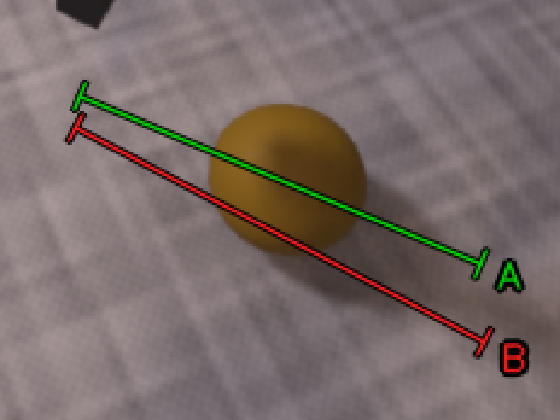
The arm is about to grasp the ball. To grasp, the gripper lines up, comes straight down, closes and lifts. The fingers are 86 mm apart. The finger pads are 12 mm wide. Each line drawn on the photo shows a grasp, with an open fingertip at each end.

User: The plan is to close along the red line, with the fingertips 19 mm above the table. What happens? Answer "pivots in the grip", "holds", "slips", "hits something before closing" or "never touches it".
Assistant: slips
